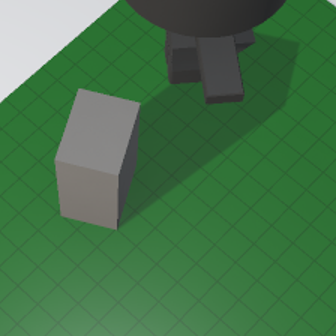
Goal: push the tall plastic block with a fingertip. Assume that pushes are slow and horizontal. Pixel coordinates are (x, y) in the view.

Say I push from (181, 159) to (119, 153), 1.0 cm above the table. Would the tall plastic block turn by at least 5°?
Yes.

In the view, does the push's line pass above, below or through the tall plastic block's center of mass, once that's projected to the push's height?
Above it

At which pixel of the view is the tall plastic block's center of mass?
(98, 162)
